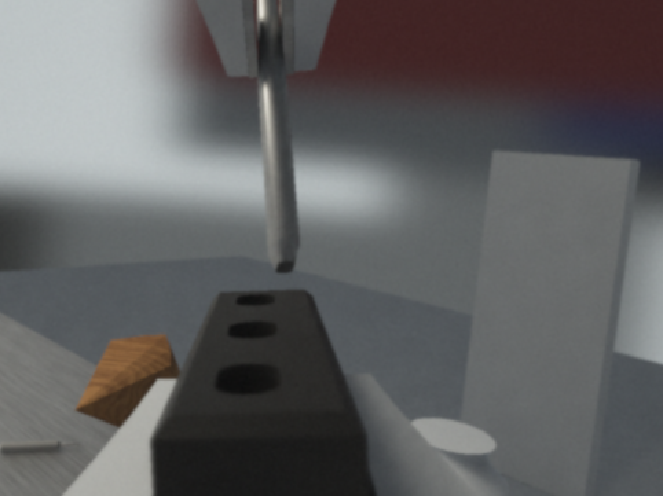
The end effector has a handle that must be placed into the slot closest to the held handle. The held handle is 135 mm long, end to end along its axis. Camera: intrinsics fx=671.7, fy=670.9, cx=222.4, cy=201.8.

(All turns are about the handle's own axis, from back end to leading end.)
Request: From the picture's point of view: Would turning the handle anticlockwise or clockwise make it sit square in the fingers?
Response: anticlockwise
